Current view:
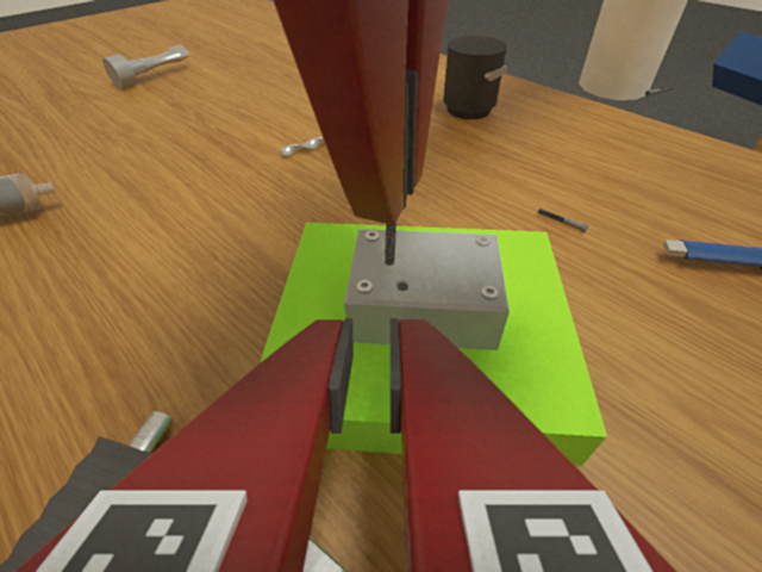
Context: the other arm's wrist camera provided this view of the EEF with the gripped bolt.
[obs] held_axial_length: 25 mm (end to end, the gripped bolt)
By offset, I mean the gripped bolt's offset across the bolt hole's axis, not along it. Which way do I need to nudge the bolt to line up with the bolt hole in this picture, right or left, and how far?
Right, 4 mm
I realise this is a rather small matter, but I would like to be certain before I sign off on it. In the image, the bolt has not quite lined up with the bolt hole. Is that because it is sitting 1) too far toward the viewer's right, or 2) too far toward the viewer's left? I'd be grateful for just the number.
2
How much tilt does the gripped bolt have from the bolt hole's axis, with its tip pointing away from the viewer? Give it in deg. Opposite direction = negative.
-3
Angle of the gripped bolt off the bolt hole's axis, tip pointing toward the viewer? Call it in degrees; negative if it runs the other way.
3
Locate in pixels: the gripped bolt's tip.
(389, 262)
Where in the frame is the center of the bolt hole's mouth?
(402, 285)
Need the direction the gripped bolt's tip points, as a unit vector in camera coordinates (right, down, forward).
[-0.03, 0.73, 0.68]
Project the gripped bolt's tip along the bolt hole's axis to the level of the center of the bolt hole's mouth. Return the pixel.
(389, 286)
